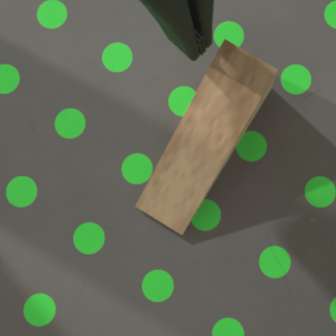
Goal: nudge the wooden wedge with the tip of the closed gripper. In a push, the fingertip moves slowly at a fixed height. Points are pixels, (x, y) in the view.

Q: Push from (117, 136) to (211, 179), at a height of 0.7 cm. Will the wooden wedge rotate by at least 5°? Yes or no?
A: Yes
